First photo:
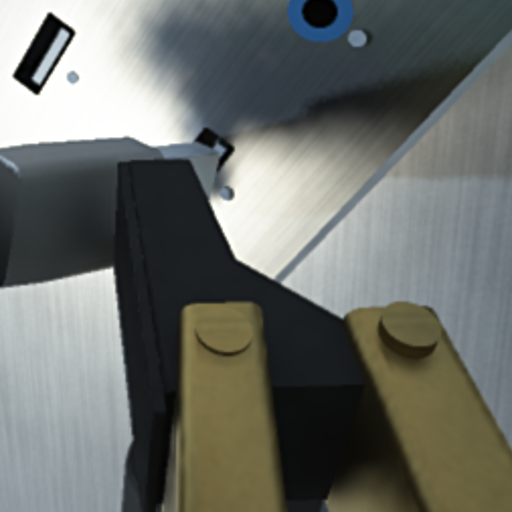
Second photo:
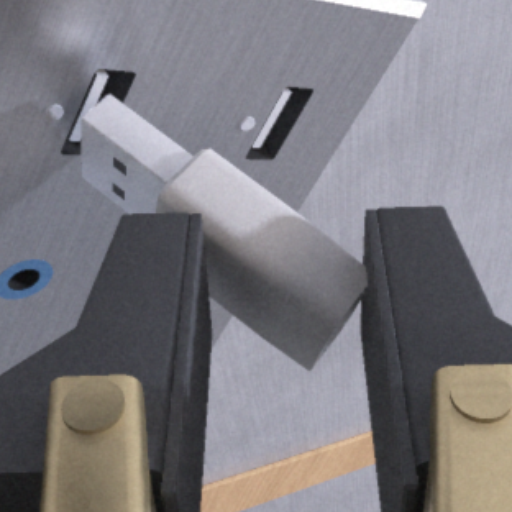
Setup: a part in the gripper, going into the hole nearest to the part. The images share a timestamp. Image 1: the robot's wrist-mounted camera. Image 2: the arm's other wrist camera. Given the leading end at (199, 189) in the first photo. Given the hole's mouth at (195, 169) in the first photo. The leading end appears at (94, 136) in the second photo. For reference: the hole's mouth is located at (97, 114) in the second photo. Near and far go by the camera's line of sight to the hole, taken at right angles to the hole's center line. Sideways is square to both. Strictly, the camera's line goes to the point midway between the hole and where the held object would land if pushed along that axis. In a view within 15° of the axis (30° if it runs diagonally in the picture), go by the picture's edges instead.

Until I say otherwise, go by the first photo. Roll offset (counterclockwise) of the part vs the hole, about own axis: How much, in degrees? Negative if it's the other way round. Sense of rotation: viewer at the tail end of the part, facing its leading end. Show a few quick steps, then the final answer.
Across its leading end, its midline runs from (190, 230) to (208, 146)
Matched to the hole, that would run from (176, 218) to (223, 158)
So it's rolled about 27° counterclockwise
Final answer: +27

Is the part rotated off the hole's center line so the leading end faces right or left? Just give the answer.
Right

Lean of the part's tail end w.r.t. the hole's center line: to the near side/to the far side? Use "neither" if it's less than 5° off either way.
neither

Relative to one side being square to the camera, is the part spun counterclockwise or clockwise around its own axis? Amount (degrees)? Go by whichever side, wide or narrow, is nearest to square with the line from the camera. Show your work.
Across its leading end, its midline runs from (190, 230) to (208, 146)
Square to the camera, that would run from (206, 234) to (192, 144)
So it's rolled about 27° clockwise
Final answer: Clockwise, 27°
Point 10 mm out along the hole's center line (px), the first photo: (173, 202)
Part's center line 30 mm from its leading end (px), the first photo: (20, 214)
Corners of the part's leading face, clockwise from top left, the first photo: (195, 141), (221, 152), (202, 237), (178, 224)
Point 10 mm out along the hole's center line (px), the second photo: (129, 173)
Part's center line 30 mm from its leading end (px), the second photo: (312, 302)
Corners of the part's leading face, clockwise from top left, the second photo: (79, 117), (109, 92), (107, 152), (80, 177)
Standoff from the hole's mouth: 3.8 mm
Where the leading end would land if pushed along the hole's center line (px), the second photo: (82, 113)
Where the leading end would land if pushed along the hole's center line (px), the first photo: (207, 176)
